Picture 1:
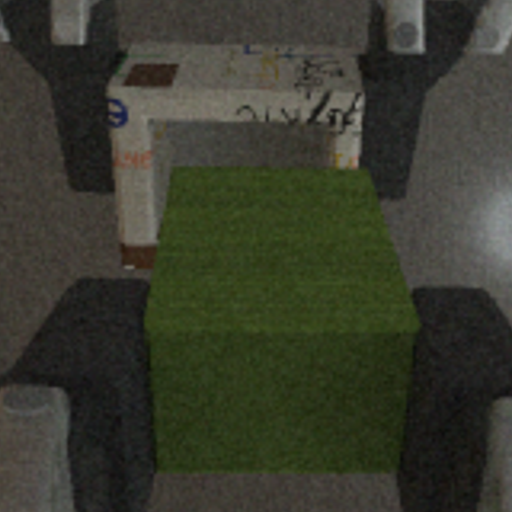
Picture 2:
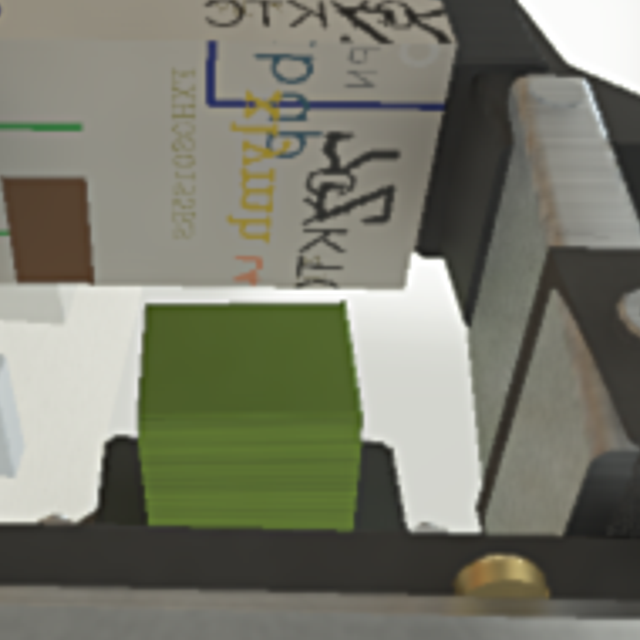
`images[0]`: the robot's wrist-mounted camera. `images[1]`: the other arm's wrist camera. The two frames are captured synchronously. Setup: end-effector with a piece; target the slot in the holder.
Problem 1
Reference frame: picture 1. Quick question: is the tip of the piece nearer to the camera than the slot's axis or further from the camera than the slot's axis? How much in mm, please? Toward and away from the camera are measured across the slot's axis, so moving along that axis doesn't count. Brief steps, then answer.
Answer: Picture 1: tip at [268, 228], slot at [239, 186]
Picture 2: tip at [246, 354], slot at [207, 192]
Let g be the gap along the axis, d the offset away from picture 1's camera, and s the offset to the right in picture 1
s ≈ 6.0 mm
In picture 1 it looks 6.2 mm out along the axis: 0.36 g + 0.93 d - 0.04 s = 6.2
In picture 2 it looks 23.8 mm out along the axis: 0.74 g - 0.67 d - 0.06 s = 23.8
Solving: g = 28.8 mm, d = -4.2 mm
Answer: 4.2 mm nearer
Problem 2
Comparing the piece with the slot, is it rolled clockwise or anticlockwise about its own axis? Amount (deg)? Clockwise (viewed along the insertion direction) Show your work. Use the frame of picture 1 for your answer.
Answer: Across its tip, its midline runs from [178, 227] to [358, 228]
Matched to the slot, that would run from [178, 227] to [358, 228]
So it's rolled about 0°
Answer: 0°
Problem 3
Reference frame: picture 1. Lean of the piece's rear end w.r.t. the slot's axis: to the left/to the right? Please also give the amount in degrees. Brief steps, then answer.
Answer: Tip at [268, 228]
50 mm back along its center line: [279, 386]
If it were straight, that would be at [259, 390]
The difference has a component of 19.3 px to the right
At about 7.99 px/mm, that's 19.3 / 7.99 = 2.4 mm
Its rear end leans asin(2.4 / 50) = 3° that way, so its tip points to the left
Answer: 3° right
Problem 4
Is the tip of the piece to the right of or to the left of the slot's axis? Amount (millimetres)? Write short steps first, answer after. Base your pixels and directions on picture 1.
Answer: Tip at [268, 228], slot at [239, 186]
Gap along the axis ≈ 28.8 mm
Pushed straight in, it lands at [272, 168]
Its miss has a component of 30.5 px to the right
Scale that way ≈ 5.08 px/mm
Offset = 30.5 / 5.08 = 6.0 mm
Answer: 6.0 mm right
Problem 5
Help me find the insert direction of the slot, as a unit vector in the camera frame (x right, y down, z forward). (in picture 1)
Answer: [0.02, -0.58, 0.82]
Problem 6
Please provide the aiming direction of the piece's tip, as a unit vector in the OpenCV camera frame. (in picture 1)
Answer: [-0.03, -0.57, 0.82]
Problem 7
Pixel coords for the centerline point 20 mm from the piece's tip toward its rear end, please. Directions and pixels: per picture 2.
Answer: [248, 435]
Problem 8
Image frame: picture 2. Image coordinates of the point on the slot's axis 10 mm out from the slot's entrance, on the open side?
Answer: [206, 245]
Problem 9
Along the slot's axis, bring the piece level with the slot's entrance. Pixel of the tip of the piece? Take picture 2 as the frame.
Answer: [255, 212]
